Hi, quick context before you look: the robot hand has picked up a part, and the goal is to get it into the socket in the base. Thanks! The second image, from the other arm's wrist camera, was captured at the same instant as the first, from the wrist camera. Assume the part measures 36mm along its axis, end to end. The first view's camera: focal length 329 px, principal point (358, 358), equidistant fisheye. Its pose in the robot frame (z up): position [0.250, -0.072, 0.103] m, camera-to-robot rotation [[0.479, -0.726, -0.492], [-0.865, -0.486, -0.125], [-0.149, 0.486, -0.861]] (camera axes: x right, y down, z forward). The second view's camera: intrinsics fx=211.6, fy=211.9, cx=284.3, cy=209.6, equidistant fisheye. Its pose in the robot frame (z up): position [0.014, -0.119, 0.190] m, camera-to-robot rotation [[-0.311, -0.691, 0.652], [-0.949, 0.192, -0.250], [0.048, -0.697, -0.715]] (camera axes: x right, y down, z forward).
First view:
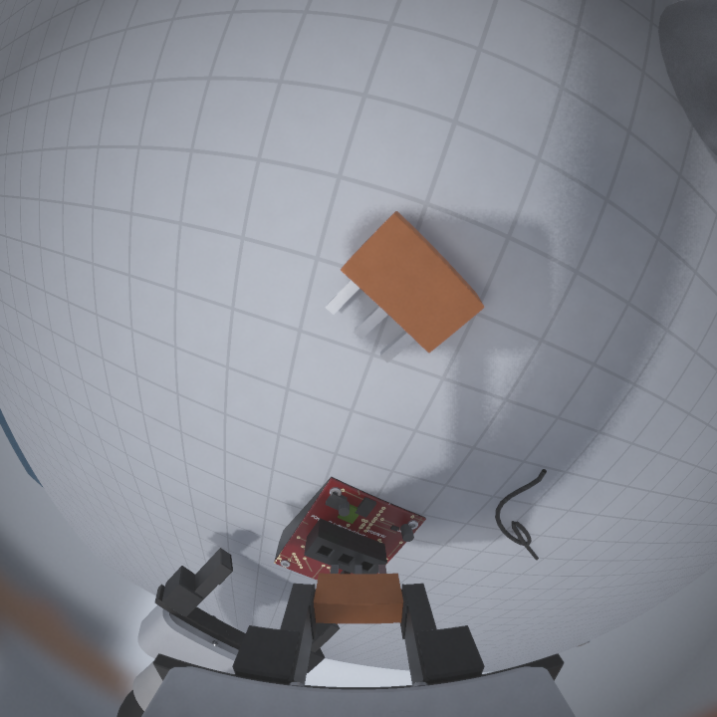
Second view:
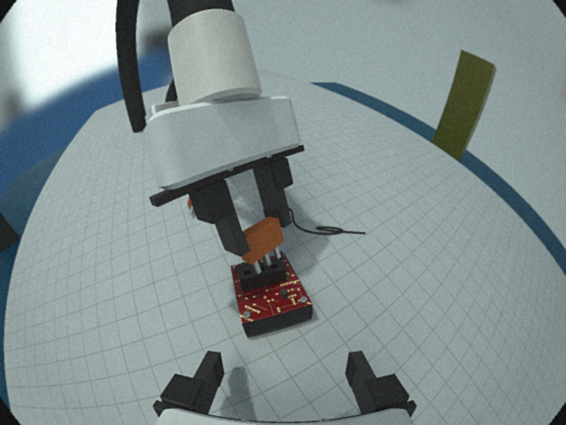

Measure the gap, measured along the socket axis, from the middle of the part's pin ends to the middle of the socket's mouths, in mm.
2.4

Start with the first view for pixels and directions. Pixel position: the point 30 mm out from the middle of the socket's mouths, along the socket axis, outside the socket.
(346, 604)

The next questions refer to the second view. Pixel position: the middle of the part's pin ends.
(268, 264)

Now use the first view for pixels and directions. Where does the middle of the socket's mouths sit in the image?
(346, 559)

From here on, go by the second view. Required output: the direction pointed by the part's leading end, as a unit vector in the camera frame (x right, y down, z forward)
[0.23, 0.92, 0.33]

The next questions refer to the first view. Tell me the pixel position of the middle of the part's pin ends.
(358, 567)

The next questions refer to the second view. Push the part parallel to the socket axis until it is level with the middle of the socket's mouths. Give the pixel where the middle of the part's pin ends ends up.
(268, 266)

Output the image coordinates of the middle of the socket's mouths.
(260, 268)

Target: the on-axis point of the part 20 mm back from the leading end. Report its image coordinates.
(262, 244)

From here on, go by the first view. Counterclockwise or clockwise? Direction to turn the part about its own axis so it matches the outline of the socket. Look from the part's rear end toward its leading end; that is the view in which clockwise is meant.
clockwise

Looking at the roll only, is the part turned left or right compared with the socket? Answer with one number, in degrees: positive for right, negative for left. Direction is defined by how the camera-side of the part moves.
-30

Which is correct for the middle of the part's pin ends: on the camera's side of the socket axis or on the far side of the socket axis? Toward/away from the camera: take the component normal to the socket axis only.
far side

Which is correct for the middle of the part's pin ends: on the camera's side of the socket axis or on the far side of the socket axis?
far side

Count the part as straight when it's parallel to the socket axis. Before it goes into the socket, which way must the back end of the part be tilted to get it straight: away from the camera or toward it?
The back end must be tilted 11° away from the camera.

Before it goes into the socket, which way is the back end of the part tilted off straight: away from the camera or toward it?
The back end is tilted 11° toward the camera.

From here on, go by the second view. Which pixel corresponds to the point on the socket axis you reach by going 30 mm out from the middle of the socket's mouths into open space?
(255, 239)

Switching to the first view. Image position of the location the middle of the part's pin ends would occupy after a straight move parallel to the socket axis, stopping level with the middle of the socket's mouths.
(358, 564)

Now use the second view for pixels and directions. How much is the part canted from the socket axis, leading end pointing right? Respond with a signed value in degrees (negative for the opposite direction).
8

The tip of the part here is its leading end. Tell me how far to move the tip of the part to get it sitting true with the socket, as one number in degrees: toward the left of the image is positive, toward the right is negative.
8°

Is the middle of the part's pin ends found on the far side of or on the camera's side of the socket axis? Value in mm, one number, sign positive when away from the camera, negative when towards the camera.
0.8

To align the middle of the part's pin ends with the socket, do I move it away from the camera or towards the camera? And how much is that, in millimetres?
0.8 mm towards

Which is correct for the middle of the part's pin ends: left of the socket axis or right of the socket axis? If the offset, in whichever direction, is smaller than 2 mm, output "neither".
right

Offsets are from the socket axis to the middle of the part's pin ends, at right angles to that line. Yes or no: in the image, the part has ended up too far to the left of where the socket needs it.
No
